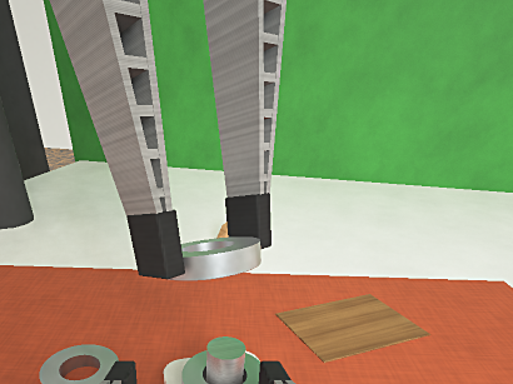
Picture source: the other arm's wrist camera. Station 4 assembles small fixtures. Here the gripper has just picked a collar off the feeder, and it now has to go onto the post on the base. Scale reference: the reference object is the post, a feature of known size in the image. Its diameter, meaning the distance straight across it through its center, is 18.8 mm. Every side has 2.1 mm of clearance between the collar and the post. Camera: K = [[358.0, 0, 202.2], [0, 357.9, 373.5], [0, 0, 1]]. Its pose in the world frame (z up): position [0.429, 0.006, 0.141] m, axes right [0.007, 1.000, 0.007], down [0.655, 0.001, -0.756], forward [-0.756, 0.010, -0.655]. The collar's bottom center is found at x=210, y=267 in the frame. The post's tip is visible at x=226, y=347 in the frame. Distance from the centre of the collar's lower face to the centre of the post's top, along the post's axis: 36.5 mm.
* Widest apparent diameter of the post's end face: 39 px
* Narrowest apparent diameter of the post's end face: 23 px
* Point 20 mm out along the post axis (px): x=228, y=311
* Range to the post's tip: 17.4 cm
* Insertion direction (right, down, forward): [-0.01, 0.76, 0.65]
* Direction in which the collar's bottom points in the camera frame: [0.13, 0.88, 0.46]
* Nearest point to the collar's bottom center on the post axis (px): x=230, y=277
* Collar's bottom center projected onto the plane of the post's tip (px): x=208, y=336

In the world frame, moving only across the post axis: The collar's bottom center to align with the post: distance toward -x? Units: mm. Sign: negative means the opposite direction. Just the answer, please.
-9

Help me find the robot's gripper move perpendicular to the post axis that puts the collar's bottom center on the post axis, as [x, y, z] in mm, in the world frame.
[9.2, 8.3, 0.0]

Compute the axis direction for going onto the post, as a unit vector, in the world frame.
[0.00, 0.00, -1.00]

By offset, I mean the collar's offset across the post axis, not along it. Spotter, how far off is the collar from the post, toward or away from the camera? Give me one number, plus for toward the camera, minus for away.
-9 mm

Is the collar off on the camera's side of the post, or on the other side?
the other side

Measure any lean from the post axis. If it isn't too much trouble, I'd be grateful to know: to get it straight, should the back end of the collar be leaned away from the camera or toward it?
Toward

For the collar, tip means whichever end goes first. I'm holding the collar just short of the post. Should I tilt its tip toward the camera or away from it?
Away from the camera.

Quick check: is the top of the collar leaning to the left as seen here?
Yes.

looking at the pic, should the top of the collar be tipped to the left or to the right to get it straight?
right
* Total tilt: 15°
